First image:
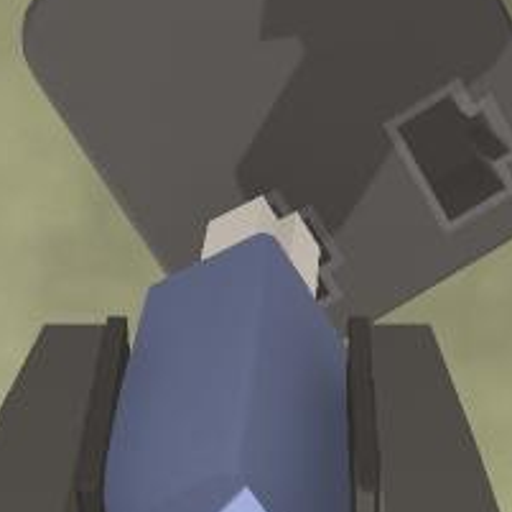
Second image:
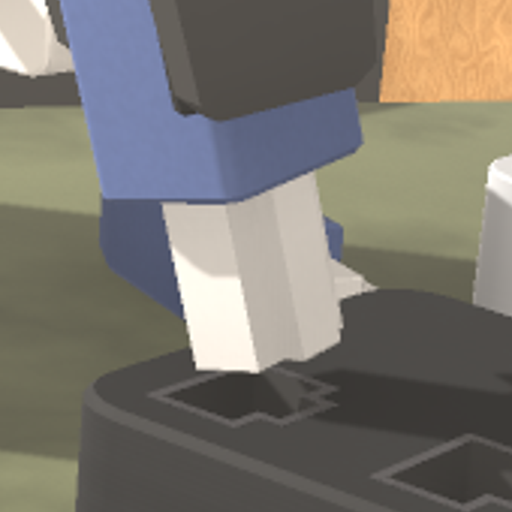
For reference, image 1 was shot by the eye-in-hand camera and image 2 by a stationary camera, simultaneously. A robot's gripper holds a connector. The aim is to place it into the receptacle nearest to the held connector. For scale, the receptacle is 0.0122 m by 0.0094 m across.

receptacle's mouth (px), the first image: (274, 265)
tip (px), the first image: (263, 250)
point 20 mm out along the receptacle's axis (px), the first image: (293, 326)
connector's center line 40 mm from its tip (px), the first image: (228, 488)
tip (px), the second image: (271, 350)
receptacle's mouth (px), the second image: (244, 392)
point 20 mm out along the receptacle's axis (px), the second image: (265, 159)
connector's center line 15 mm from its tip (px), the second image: (236, 176)
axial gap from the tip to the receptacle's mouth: 3.1 mm
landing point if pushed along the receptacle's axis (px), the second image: (268, 384)
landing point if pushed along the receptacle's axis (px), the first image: (261, 242)
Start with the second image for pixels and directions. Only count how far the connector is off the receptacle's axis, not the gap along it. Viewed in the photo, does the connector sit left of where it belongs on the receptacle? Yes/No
No
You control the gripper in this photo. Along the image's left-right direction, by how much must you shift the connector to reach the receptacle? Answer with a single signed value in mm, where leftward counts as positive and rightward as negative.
+1.9 mm
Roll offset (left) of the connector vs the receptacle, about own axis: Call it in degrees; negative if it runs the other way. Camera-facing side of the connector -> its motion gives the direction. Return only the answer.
0
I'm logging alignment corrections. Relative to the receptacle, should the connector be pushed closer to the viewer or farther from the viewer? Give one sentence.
It should be pushed closer to the viewer.
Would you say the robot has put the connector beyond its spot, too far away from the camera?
Yes
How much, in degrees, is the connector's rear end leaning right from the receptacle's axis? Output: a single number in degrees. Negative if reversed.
-16
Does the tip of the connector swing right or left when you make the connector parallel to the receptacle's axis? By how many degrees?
left, 16°
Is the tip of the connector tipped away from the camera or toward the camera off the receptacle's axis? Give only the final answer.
toward
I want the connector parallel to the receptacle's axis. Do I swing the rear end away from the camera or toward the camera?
toward
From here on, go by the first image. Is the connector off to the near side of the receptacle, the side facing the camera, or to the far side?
near
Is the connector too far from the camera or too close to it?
Too close to the camera, by 3.0 mm.
